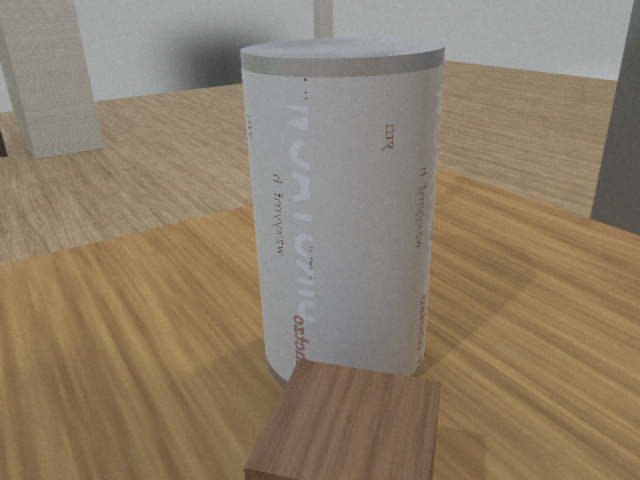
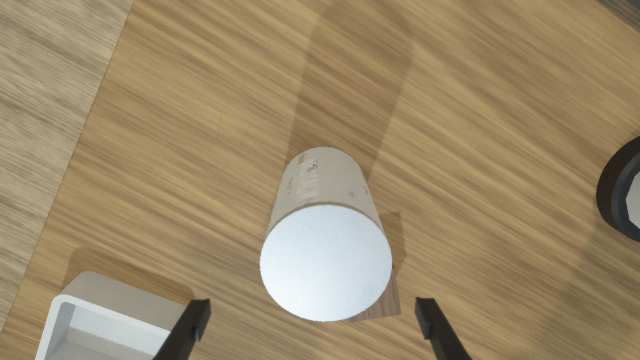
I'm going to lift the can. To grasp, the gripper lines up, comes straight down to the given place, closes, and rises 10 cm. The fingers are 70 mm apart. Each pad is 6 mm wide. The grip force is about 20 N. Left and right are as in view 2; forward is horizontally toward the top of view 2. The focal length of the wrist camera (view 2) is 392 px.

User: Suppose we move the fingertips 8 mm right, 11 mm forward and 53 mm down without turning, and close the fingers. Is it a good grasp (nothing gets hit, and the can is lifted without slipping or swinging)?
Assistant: No

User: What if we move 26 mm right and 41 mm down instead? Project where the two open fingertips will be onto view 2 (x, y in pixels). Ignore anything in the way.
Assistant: [293, 248] and [451, 247]

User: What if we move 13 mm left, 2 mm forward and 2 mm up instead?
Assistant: [171, 304] and [379, 303]

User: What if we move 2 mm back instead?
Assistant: [211, 310] and [414, 309]
